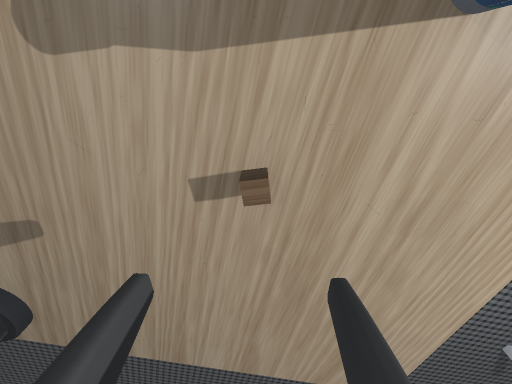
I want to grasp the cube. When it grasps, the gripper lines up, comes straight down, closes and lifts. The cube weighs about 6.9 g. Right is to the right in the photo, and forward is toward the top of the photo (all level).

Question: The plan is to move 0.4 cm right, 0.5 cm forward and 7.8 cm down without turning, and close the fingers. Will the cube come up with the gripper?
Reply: No

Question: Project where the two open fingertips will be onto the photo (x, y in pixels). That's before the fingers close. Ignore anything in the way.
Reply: (199, 193) and (308, 195)

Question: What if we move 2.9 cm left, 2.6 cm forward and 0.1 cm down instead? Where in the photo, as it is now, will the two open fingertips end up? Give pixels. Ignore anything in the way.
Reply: (71, 236) and (266, 239)

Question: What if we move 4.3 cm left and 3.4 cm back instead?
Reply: (87, 325) and (238, 329)
